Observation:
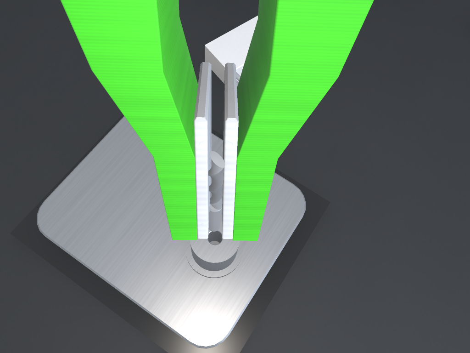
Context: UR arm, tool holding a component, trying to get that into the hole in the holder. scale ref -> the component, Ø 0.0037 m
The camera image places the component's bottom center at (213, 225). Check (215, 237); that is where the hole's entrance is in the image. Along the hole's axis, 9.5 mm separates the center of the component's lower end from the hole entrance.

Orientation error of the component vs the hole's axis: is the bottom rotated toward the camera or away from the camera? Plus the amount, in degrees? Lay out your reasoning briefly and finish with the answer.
If it were straight, the component would be seen about 17° from end-on
It's seen about 13° from end-on
Its back end leans 17 - 13 = 4° toward the camera, so its bottom points away from the camera
Answer: Away, 4°
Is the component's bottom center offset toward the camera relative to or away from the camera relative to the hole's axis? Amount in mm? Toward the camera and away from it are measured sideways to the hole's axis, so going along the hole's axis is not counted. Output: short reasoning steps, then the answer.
Bottom at (213, 225), hole at (215, 237)
Gap along the axis ≈ 9.5 mm
Pushed straight in, it lands at (213, 234)
Its miss has a component of 3.0 px away from the camera
Scale that way ≈ 3.19 px/mm
Offset = 3.0 / 3.19 = 0.9 mm
Answer: Away, 0.9 mm
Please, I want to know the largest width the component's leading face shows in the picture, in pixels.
13 px
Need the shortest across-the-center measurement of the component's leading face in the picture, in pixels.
13 px
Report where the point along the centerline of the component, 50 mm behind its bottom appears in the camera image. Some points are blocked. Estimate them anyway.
(217, 159)
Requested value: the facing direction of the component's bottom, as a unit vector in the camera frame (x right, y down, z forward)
[-0.06, 0.34, 0.94]
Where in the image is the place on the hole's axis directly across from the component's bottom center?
(215, 228)
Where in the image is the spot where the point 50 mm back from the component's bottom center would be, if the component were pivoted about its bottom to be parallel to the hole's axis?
(218, 142)
